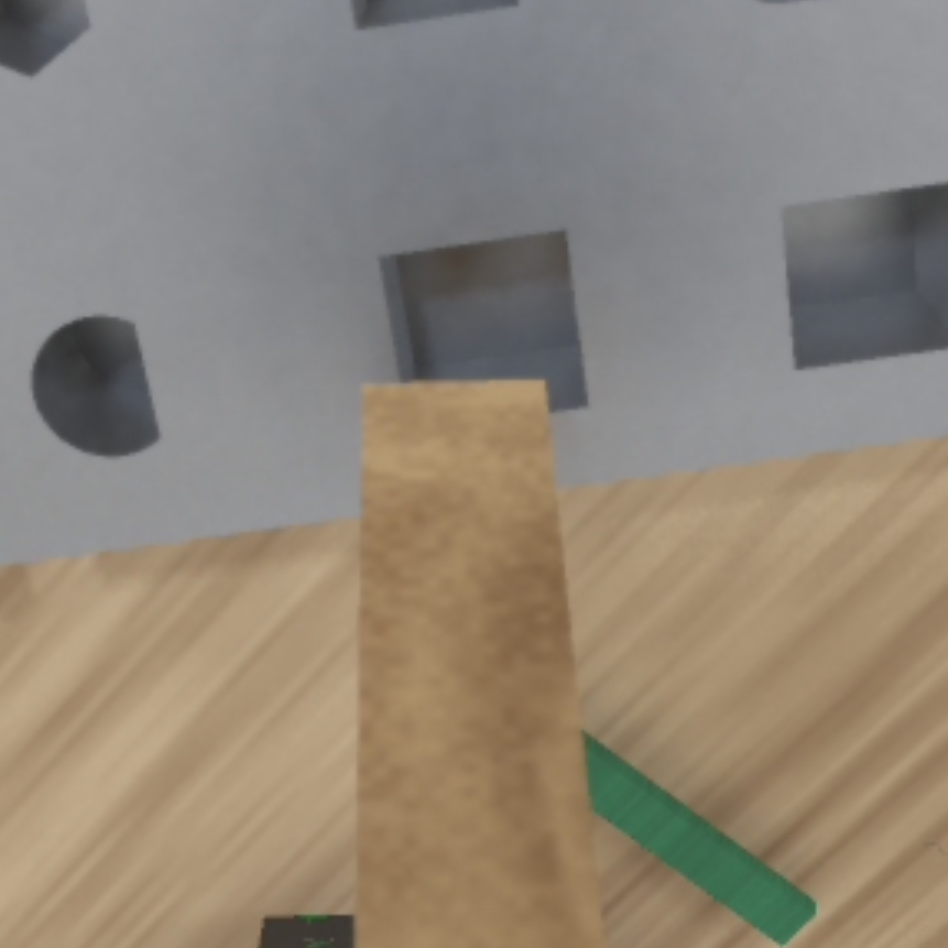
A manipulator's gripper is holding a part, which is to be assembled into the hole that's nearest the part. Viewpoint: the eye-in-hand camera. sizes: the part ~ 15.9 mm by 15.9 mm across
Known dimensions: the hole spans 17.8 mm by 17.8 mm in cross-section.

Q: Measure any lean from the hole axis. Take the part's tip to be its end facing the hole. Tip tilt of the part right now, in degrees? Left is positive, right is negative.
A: +2.2°
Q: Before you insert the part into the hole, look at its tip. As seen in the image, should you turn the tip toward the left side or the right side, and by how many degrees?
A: The right side, 2.2 degrees
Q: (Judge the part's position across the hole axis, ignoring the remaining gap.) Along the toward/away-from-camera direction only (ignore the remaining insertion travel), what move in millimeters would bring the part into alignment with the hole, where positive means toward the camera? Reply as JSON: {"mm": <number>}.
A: {"mm": 6.3}
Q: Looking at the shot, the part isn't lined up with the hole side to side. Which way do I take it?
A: Right
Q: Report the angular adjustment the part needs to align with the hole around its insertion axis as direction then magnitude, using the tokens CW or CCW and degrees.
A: CCW 8.2
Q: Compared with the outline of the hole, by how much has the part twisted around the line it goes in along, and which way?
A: Clockwise, 8.2°.
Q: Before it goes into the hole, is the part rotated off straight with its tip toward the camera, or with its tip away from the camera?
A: It's rotated with its tip toward the camera.
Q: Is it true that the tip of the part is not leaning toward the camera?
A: No
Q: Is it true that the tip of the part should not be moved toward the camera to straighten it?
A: Yes
